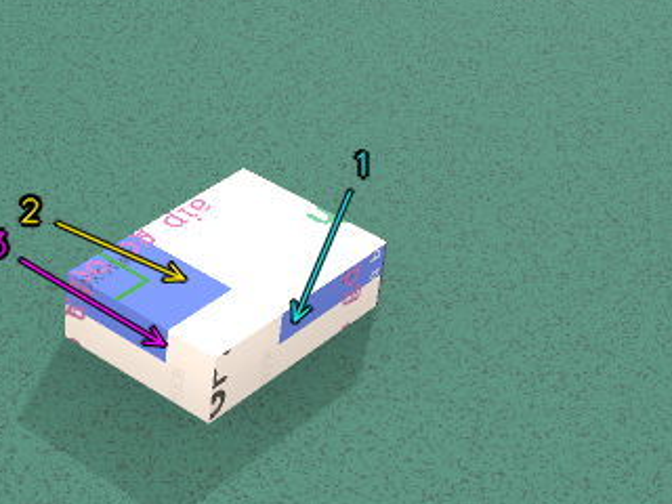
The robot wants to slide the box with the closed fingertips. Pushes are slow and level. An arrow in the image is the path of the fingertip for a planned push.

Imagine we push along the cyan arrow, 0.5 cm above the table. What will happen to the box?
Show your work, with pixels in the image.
The push goes from (350, 191) to (294, 320).
In the image, it goes mostly down.
The center of mass is at (227, 288). Projected to the push's height, it's at (225, 307).
The push's line passes right of the center of mass.
Pushing down, right of the center of mass, turns it clockwise.
Answer: It slides, and turns clockwise by about 25° (seen from above).
